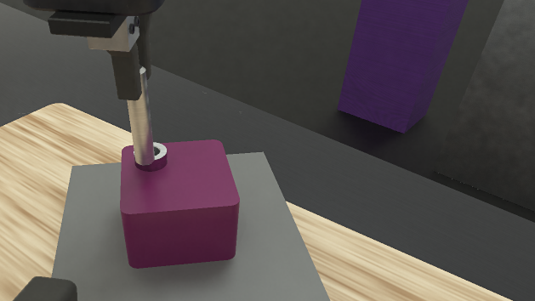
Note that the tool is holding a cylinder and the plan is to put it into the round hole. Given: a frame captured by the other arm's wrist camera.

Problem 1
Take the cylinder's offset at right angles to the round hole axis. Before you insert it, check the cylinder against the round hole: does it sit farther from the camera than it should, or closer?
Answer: Closer

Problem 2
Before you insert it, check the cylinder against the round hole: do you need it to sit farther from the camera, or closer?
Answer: Farther

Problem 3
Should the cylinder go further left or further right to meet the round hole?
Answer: right
